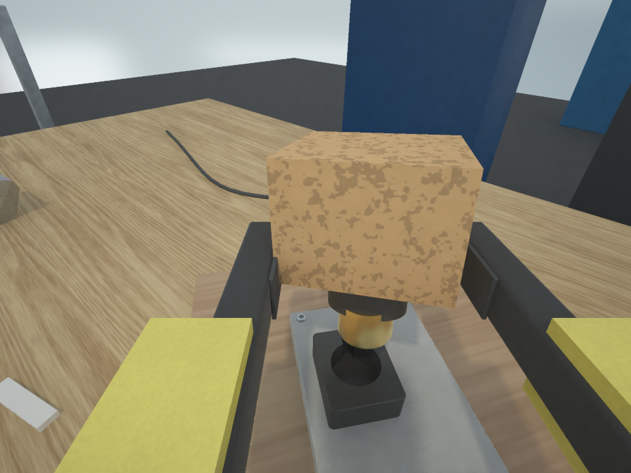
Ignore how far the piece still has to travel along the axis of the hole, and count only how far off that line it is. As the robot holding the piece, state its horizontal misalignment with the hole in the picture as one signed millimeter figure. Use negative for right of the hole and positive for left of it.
-2 mm
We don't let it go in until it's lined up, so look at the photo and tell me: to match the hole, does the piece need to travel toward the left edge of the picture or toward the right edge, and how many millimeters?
Toward the left edge, 2 mm
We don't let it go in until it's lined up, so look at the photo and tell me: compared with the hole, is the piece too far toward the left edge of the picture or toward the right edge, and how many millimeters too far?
Toward the right edge, 2 mm
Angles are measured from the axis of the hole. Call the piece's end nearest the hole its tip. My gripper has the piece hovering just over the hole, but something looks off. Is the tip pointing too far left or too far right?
Too far right.
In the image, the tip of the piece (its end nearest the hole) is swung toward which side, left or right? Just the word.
right
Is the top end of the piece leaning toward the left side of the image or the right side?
Left side
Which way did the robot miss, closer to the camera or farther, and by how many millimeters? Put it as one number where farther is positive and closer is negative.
+1 mm
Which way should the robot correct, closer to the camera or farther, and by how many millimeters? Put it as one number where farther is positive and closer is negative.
-1 mm
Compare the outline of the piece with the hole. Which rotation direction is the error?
Clockwise
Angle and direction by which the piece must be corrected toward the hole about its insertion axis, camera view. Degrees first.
27° counterclockwise
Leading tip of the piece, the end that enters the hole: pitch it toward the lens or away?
Away
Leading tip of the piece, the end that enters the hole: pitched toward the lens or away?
Toward the lens
